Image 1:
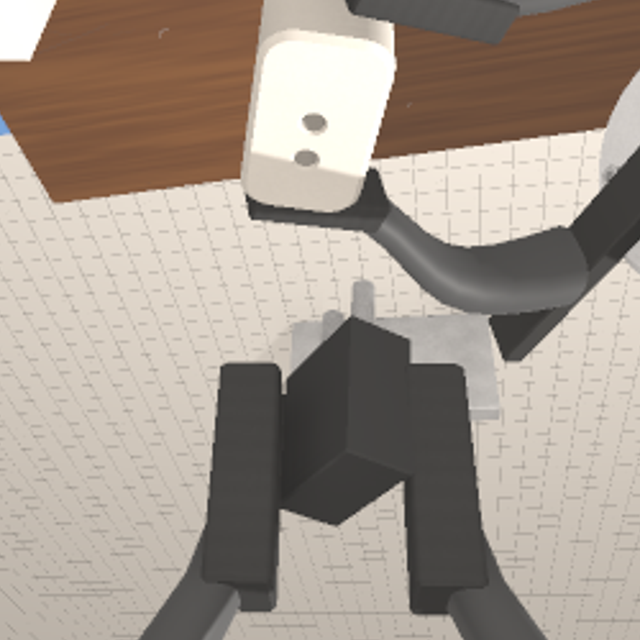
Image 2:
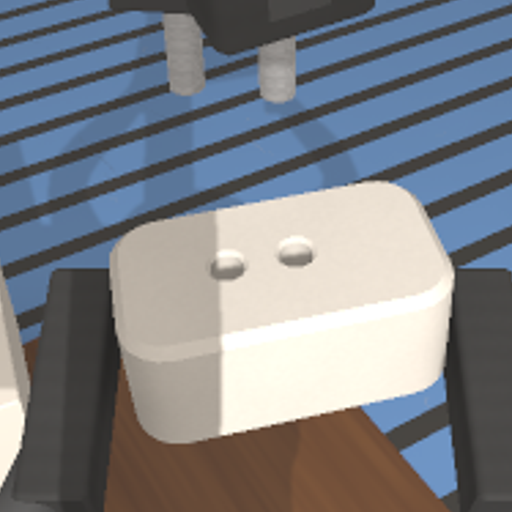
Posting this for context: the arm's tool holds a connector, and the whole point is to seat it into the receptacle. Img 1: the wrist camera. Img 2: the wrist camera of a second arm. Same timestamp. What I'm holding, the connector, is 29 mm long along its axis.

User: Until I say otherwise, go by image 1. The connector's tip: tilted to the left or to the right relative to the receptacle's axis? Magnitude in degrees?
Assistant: 1° right
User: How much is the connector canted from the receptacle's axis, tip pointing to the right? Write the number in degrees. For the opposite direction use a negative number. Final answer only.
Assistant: 1
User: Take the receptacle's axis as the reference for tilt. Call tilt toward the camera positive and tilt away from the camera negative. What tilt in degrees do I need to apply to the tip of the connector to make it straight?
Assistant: +3°
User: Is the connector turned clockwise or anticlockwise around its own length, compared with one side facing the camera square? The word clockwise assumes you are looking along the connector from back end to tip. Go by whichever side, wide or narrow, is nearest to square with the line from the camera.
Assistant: clockwise
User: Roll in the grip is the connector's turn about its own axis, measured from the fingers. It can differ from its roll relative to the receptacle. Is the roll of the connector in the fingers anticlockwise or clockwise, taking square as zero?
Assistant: clockwise
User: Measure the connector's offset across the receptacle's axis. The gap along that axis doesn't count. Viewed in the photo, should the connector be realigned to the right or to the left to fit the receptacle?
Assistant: Left
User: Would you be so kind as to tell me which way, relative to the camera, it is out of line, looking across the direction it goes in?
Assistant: Away from the camera
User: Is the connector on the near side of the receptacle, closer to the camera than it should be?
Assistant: No
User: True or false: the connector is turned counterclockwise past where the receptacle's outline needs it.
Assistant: False
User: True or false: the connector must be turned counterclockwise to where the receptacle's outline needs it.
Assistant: True
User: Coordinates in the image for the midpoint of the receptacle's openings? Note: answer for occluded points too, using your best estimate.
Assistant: (309, 142)
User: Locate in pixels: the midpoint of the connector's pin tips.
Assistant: (348, 302)
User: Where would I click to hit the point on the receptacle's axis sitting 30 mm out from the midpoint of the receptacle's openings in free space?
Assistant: (301, 290)
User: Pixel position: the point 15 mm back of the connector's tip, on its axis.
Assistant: (345, 392)
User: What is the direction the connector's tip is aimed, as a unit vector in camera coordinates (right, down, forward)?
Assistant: [0.08, -0.70, 0.71]
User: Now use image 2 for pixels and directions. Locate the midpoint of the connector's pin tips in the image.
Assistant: (232, 88)
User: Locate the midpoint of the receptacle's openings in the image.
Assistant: (261, 258)
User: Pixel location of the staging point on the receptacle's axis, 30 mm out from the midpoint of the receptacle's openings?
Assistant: (242, 35)
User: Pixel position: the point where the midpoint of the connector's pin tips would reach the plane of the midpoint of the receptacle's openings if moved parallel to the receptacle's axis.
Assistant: (254, 309)
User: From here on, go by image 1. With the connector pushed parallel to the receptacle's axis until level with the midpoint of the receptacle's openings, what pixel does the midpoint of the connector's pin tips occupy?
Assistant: (349, 158)
